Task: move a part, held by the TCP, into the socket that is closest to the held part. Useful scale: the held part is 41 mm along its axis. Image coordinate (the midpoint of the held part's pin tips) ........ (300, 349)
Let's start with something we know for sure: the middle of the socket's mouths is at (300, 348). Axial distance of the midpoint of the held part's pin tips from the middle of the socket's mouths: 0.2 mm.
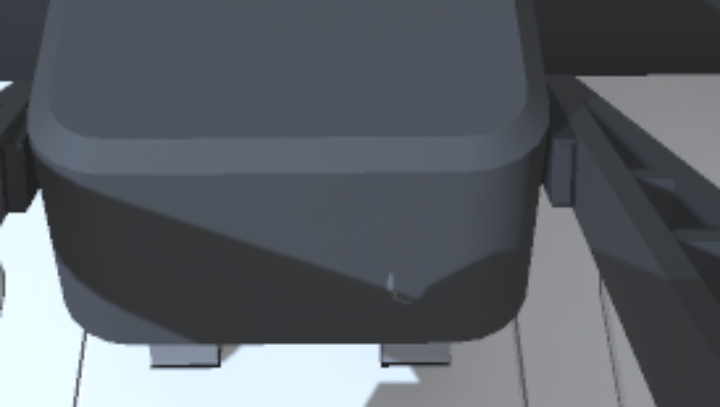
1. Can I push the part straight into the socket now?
Yes. It's lined up and straight, so slide it straight in.
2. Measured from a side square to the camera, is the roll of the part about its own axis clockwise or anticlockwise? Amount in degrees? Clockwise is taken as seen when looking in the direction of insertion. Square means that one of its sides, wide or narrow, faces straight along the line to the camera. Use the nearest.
clockwise, 2.3°
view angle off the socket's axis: 36.3°
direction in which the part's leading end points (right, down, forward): [0.01, 0.73, 0.69]
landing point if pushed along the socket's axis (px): (300, 350)
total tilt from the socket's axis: 0.1°
